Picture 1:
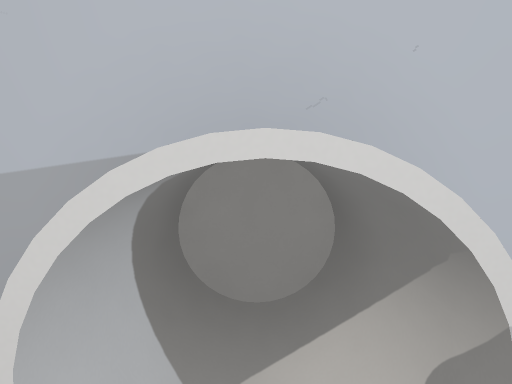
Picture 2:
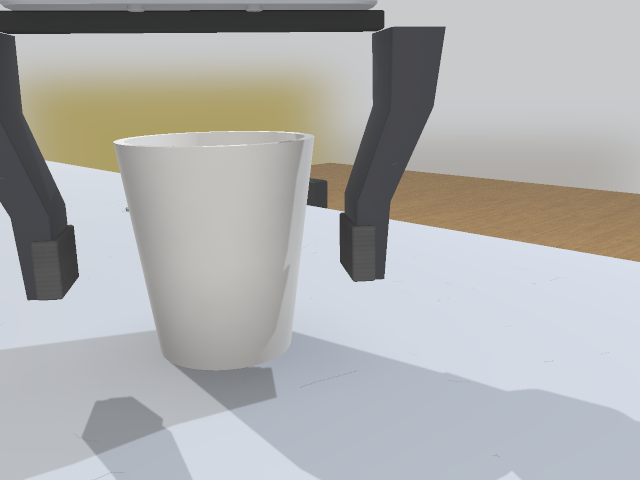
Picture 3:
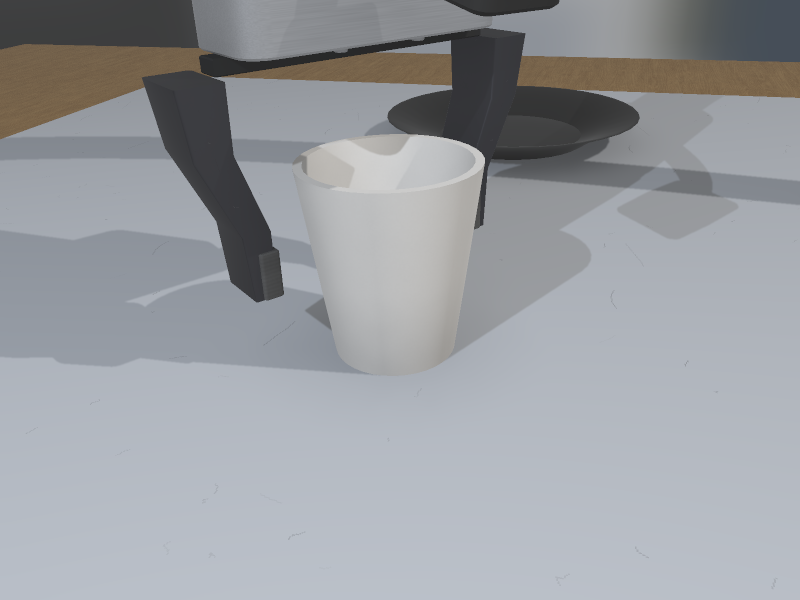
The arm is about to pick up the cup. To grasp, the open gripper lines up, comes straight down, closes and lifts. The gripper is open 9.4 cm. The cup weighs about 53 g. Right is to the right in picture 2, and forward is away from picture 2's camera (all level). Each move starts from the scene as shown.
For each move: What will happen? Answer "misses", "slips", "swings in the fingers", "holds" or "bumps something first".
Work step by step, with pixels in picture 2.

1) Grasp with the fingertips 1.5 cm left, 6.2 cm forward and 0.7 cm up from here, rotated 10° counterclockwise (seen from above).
Open fingertips: [86, 231] and [303, 214]
Their height above the table: 4.1 cm
Way in: clear.
The fingers overlap it by 3.9 cm from their tips.
They meet a corner or a slope.
That's too steep for friction to hold.
Answer: slips

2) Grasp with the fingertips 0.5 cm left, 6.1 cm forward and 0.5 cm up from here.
Open fingertips: [111, 234] and [329, 224]
Their height above the table: 3.8 cm
Way in: clear.
The fingers overlap it by 4.2 cm from their tips.
They meet a corner or a slope.
That's too steep for friction to hold.
Answer: slips

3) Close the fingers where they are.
Open fingertips: [71, 287] and [345, 271]
Their height above the table: 3.4 cm
Way in: clear.
The fingers overlap it by 4.7 cm from their tips.
Width at the pads: 5.8 cm
Once gripped, the pads press on it about 20° from head-on.
Weight: about 53 g
Center of mass: [221, 250], 2.5 cm horizontally from the middle of where it's gripped
The pads can hold that.
Answer: holds

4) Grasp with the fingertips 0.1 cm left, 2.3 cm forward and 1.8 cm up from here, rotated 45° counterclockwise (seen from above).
Open fingertips: [111, 239] and [295, 197]
Their height above the table: 5.2 cm
Way in: clear.
The fingers overlap it by 2.9 cm from their tips.
Width at the pads: 6.8 cm
Once gripped, the pads press on it about 10° from head-on.
Weight: about 53 g
Center of mass: [221, 250], 0.1 cm horizontally from the middle of where it's gripped
The pads can hold that.
Answer: holds

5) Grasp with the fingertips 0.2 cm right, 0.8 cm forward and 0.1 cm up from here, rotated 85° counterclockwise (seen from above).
Open fingertips: [231, 239] and [206, 313]
Their height above the table: 3.5 cm
Way in: a finger hits the cup at [255, 132].
Answer: bumps something first

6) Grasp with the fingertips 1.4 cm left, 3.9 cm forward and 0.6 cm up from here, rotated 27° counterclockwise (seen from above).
Open fingertips: [73, 256] and [290, 222]
Their height above the table: 4.0 cm
Way in: clear.
The fingers overlap it by 4.1 cm from their tips.
Width at the pads: 6.3 cm
Once gripped, the pads press on it about 15° from head-on.
Weight: about 53 g
Center of mass: [221, 250], 2.2 cm horizontally from the middle of where it's gripped
The pads can hold that.
Answer: holds

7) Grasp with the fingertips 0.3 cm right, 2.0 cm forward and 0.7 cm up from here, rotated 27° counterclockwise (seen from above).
Open fingertips: [104, 267] and [329, 228]
Their height above the table: 4.1 cm
Way in: clear.
The fingers overlap it by 4.0 cm from their tips.
Width at the pads: 6.5 cm
Once gripped, the pads press on it about 10° from head-on.
Weight: about 53 g
Center of mass: [221, 250], 0.6 cm horizontally from the middle of where it's gripped
The pads can hold that.
Answer: holds

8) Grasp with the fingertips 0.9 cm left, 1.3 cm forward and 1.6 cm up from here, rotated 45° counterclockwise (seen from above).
Open fingertips: [75, 254] and [275, 206]
Their height above the table: 5.0 cm
Way in: a finger hits the cup at [251, 132].
Answer: bumps something first
